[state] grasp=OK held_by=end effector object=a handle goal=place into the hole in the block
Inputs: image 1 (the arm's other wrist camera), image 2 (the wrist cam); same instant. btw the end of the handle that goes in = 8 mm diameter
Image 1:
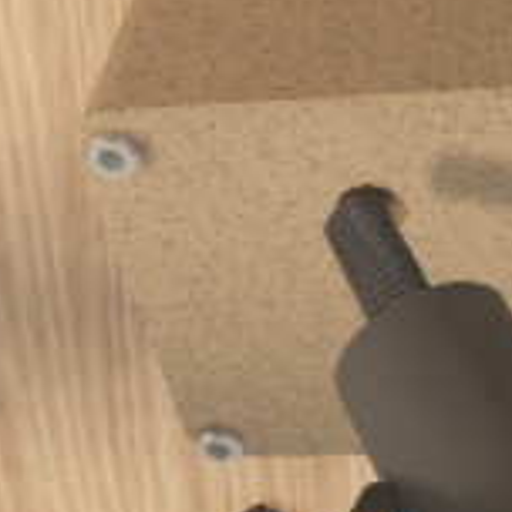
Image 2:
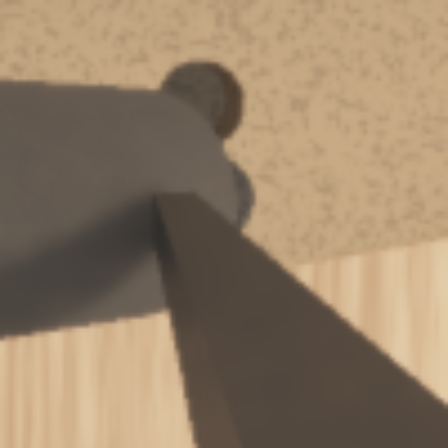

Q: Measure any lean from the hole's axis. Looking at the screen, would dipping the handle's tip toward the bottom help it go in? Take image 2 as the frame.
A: No
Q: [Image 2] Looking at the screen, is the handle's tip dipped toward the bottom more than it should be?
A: Yes
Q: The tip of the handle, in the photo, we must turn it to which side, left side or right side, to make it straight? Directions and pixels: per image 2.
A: left
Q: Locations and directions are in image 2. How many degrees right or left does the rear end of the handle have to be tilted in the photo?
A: 29° right.
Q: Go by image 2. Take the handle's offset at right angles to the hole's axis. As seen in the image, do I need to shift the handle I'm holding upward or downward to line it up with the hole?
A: upward
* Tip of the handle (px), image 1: (354, 218)
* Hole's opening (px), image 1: (371, 210)
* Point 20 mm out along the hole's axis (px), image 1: (351, 338)
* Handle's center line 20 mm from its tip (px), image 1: (425, 352)
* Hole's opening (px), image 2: (199, 104)
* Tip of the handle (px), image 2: (218, 198)
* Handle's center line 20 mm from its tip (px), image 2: (126, 203)
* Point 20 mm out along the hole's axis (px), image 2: (219, 110)
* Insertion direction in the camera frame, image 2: [0.06, -0.16, 0.98]
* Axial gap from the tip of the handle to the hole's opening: 9.9 mm
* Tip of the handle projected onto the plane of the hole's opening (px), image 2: (208, 191)
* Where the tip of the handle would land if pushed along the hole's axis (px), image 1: (364, 159)
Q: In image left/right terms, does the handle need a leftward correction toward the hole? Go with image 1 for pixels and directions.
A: No
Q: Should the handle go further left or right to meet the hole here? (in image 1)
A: right
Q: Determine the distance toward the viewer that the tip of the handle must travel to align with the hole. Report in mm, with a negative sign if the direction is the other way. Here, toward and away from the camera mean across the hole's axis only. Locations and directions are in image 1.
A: -8.5
